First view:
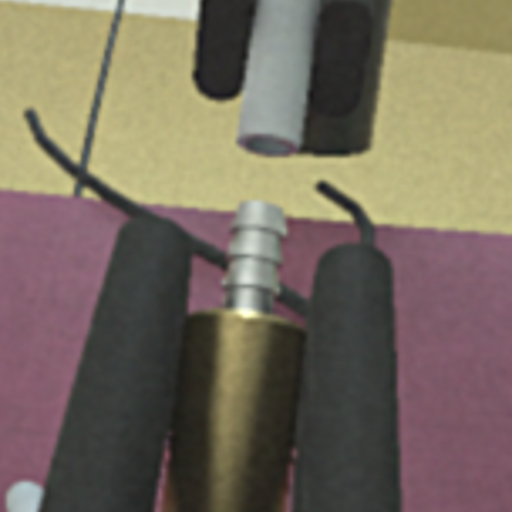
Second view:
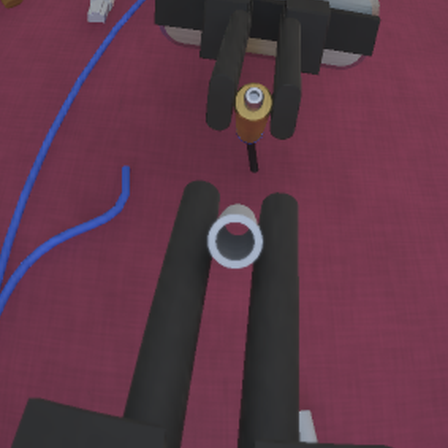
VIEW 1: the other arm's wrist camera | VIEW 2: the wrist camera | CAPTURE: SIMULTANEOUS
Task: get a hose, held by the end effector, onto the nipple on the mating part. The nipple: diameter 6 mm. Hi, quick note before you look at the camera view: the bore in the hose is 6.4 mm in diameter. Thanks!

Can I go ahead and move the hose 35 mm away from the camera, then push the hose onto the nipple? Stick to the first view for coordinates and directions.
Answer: No. That move goes the wrong way. Shift the hose 35 mm toward the camera. Then guide it straight on.
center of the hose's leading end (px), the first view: [267, 147]
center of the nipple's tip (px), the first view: [261, 207]
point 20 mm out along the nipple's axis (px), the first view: [285, 35]
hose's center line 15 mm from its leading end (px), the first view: [281, 49]
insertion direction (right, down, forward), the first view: [-0.09, 0.92, -0.39]
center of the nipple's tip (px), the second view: [254, 95]
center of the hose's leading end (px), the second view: [237, 222]
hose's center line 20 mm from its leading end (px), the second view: [236, 229]
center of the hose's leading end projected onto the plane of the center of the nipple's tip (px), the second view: [238, 217]
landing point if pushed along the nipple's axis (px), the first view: [249, 280]
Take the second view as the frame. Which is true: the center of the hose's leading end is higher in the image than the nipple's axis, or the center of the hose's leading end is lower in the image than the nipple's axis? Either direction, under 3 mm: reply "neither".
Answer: lower
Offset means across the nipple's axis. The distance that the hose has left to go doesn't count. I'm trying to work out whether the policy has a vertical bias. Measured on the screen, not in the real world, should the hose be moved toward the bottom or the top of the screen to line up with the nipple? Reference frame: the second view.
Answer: Top
